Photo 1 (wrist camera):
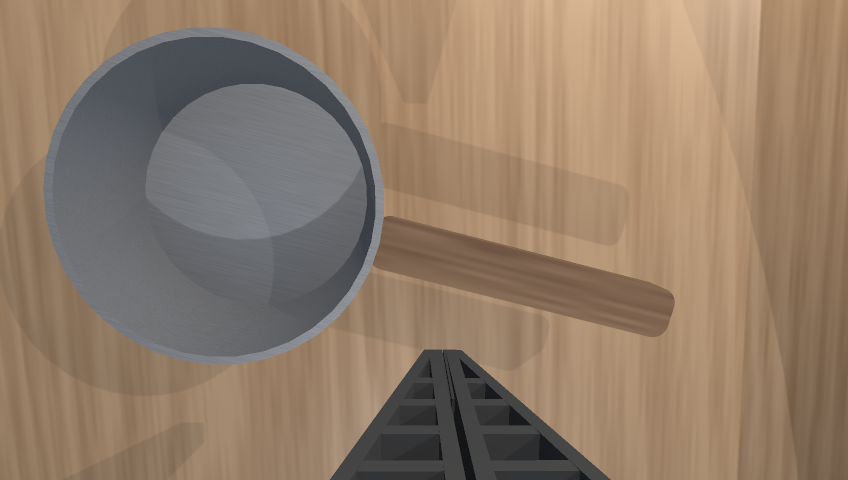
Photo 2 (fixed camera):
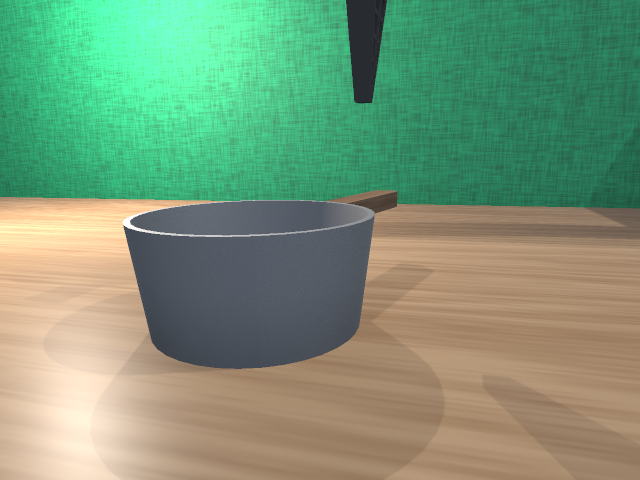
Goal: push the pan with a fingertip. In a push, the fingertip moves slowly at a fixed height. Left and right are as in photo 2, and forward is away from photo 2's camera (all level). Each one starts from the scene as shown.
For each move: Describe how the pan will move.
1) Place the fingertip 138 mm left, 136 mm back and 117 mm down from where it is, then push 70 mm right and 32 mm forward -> It slides, and turns counterclockwise by about 25° (seen from above).
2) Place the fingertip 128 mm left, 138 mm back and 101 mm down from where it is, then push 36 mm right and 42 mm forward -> It slides along with almost no turn.
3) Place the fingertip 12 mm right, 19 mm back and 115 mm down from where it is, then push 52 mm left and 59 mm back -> It slides, and turns clockwise by about 35° (seen from above).
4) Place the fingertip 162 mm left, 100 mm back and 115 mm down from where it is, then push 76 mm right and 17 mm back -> It slides, and turns counterclockwise by about 30° (seen from above).
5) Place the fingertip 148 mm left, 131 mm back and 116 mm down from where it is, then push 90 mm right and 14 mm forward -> It slides, and turns counterclockwise by about 40° (seen from above).
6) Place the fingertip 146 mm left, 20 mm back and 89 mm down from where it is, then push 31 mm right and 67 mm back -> It slides, and turns counterclockwise by about 30° (seen from above).
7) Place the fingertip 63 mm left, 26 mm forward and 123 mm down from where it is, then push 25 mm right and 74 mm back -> It slides, and turns clockwise by about 30° (seen from above).
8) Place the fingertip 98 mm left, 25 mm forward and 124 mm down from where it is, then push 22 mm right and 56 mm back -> It slides along with almost no turn.
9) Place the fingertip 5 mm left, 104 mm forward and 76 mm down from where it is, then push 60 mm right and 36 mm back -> It slides, and turns clockwise by about 15° (seen from above).
